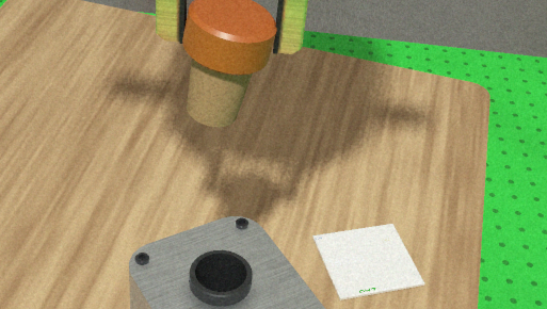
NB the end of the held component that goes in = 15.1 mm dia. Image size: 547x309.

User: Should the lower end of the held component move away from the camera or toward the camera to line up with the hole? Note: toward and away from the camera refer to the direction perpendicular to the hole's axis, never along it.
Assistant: toward
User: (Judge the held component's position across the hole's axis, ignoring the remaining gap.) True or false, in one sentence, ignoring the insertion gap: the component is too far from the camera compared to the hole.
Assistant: True, it is too far from the camera.
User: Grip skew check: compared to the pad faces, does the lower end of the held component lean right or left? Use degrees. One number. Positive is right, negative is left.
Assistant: -8
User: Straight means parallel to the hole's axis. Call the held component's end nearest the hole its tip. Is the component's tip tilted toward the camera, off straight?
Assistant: Yes.
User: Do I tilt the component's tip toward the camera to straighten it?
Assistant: No.
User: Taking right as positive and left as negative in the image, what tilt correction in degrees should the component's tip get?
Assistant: 8°
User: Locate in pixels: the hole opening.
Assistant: [221, 272]
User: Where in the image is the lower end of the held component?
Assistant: [211, 111]
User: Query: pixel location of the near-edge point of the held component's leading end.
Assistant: [210, 126]
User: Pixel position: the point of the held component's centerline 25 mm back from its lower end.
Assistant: [231, 26]
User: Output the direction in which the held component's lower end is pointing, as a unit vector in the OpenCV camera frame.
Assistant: [-0.26, 0.73, 0.63]
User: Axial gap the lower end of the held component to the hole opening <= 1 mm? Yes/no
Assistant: no
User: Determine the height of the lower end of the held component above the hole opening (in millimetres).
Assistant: 58.6 mm
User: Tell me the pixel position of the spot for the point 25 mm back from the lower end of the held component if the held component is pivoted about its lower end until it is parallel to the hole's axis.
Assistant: [216, 27]
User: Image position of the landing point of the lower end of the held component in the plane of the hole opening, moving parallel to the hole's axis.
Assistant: [203, 264]
